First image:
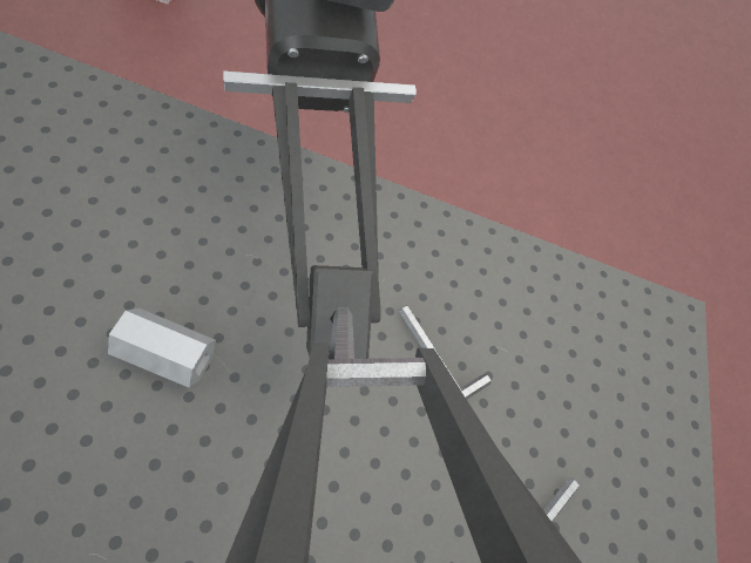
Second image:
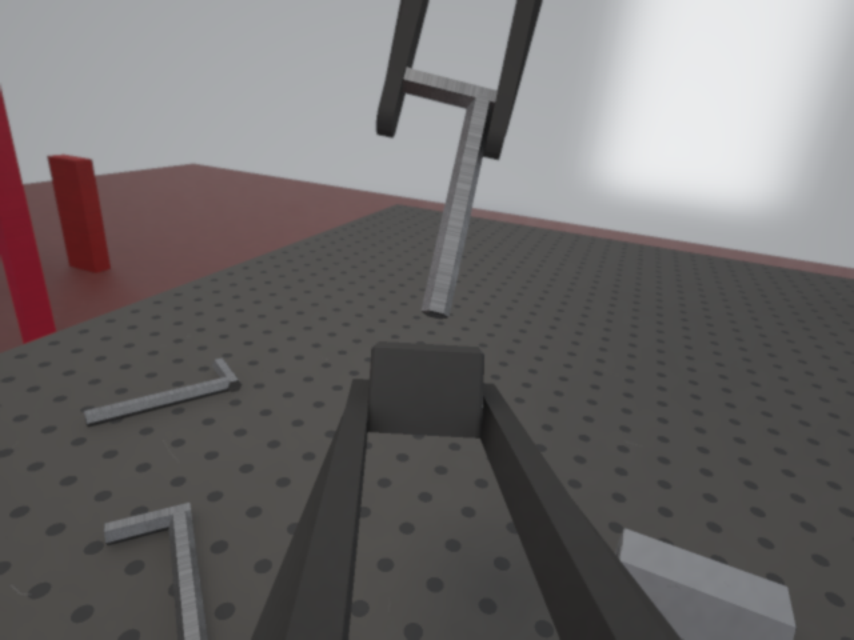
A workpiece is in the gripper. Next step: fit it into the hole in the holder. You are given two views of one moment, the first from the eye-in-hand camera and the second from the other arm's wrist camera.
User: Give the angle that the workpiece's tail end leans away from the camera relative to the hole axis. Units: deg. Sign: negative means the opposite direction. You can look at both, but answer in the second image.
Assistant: 4.5

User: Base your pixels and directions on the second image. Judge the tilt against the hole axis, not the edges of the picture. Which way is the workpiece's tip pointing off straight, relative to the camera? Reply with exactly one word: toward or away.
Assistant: toward

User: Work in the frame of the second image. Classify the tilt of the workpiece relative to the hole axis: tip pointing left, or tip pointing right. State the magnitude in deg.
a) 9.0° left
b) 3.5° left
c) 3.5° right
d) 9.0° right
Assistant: a

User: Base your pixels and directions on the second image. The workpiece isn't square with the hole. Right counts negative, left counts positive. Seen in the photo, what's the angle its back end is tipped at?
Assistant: -9.0°

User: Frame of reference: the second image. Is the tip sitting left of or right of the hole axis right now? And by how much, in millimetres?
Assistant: 0.2 mm left

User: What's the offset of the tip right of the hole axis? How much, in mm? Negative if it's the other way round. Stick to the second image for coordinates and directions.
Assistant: -0.2

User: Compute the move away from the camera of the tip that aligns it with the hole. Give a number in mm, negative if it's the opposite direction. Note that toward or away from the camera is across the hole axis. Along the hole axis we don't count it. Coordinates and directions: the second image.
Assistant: 3.5

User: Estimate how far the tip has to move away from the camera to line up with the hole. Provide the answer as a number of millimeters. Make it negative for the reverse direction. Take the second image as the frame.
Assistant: 3.5
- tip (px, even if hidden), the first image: (343,314)
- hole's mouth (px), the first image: (338,318)
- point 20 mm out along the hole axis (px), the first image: (346,327)
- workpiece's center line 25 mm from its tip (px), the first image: (342,331)
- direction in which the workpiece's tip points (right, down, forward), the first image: [-0.06, -0.17, 0.98]
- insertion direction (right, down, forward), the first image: [-0.22, -0.11, 0.97]
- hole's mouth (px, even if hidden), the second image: (433,350)
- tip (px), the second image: (434,315)
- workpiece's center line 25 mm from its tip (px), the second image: (453,231)
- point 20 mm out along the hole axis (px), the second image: (437,280)
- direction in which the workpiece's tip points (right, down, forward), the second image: [-0.21, 0.96, -0.20]
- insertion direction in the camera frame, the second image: [-0.06, 0.99, -0.13]
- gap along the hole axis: 9.3 mm
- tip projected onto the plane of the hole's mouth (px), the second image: (432,349)
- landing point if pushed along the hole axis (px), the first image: (339,311)
